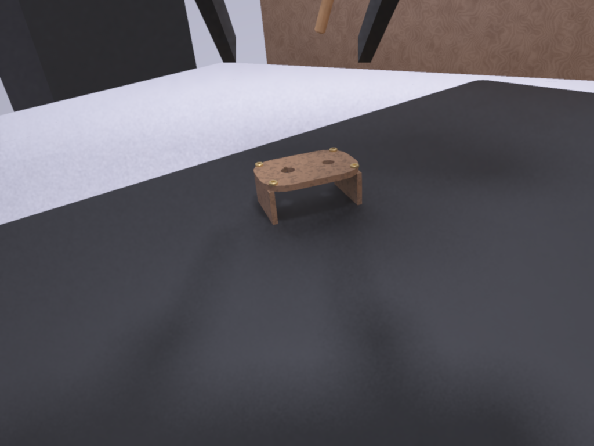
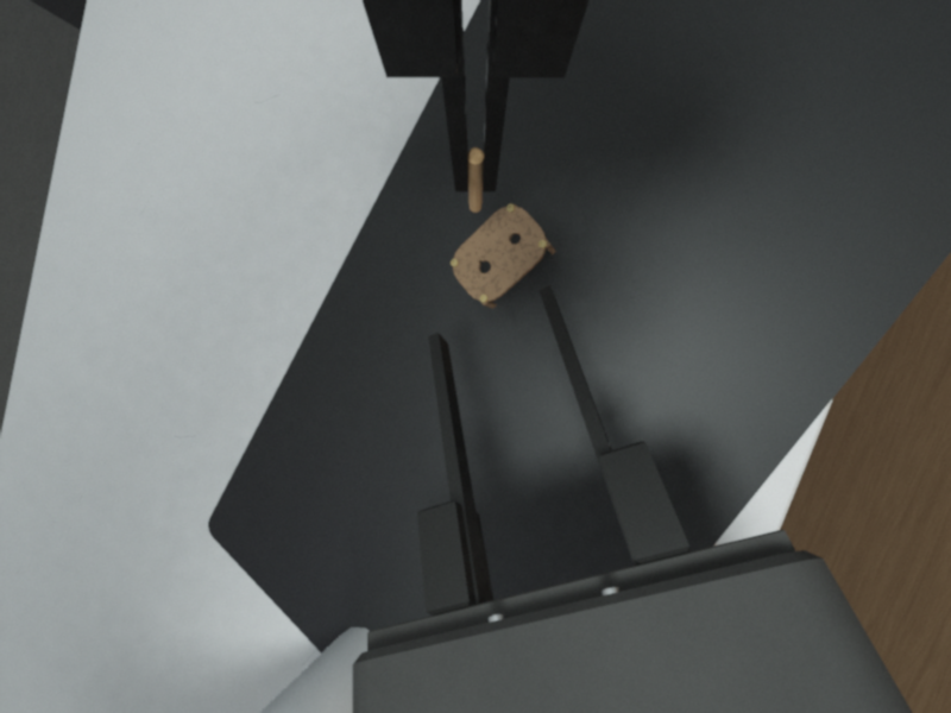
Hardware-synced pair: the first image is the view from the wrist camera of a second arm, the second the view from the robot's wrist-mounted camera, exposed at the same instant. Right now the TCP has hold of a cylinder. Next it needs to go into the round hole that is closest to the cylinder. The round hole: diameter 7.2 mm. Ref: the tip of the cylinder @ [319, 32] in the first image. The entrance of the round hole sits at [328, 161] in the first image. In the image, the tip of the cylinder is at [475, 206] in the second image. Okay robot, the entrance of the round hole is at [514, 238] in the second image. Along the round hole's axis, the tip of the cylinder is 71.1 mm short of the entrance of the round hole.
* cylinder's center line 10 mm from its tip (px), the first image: [324, 11]
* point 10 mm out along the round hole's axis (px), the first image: [327, 145]
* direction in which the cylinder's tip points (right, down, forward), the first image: [-0.24, 0.78, 0.57]
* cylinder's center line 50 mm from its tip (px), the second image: [475, 158]
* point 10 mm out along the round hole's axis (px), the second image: [510, 234]
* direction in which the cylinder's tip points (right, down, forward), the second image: [0.00, 0.00, 1.00]
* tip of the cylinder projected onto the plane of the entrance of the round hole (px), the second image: [514, 243]
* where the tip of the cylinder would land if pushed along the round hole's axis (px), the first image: [326, 164]

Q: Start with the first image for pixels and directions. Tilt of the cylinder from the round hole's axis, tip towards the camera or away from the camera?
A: away

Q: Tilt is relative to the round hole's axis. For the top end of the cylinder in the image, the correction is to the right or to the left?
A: left

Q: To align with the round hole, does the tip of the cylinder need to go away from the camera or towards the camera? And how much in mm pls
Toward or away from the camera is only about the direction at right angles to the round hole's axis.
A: away, 3.2 mm

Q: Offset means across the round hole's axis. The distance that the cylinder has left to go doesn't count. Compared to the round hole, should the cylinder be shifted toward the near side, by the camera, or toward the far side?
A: Toward the far side, 3.2 mm.
